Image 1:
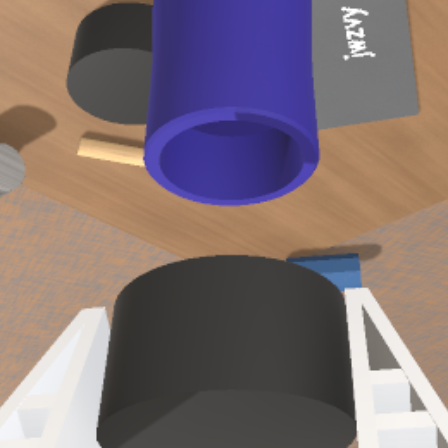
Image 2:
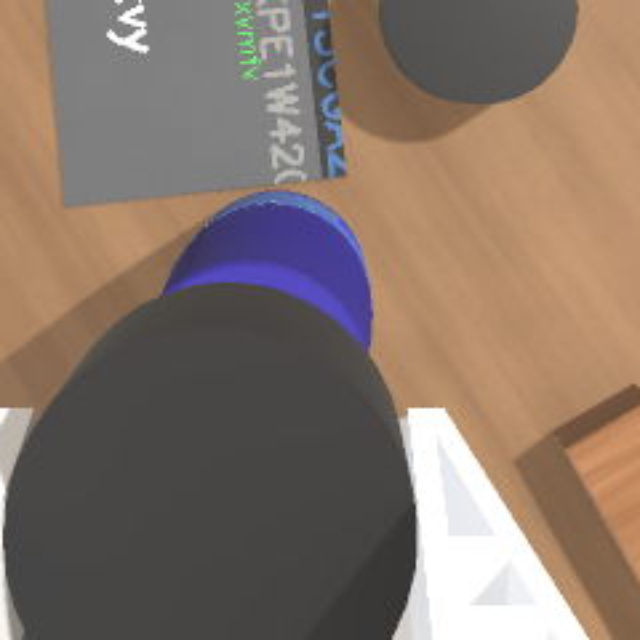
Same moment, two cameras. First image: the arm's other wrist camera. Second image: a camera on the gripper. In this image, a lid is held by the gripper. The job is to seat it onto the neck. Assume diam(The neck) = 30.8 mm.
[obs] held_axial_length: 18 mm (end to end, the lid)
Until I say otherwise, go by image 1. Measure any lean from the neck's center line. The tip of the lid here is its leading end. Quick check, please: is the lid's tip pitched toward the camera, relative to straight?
No
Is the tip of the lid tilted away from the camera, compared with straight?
Yes
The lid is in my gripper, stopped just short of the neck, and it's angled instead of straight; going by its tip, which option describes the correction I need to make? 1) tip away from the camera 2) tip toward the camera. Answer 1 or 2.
2
